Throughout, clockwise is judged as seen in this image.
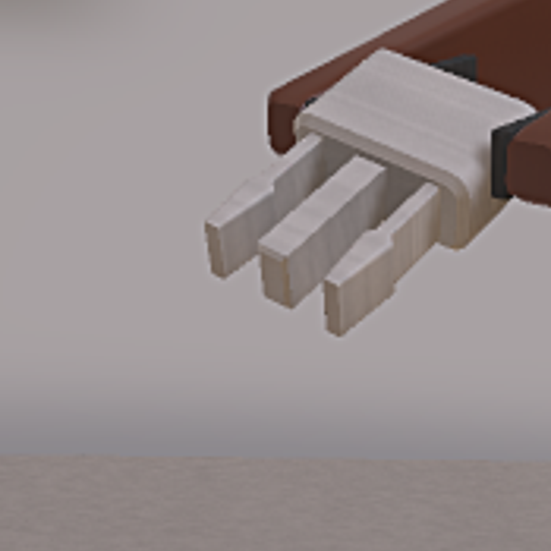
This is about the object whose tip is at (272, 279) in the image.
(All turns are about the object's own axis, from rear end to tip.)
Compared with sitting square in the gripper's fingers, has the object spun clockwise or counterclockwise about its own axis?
Clockwise

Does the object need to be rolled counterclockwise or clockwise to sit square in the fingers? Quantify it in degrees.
14° counterclockwise
